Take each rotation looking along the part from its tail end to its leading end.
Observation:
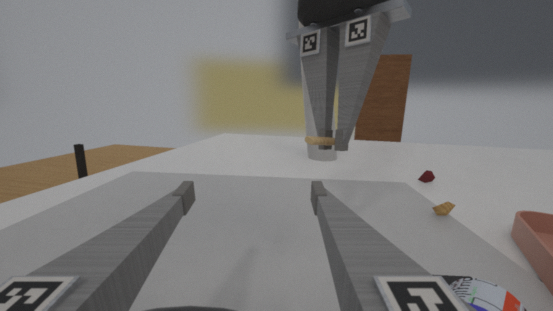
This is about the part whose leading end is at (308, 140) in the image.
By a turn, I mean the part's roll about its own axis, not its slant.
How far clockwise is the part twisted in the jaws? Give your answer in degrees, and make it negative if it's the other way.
-19
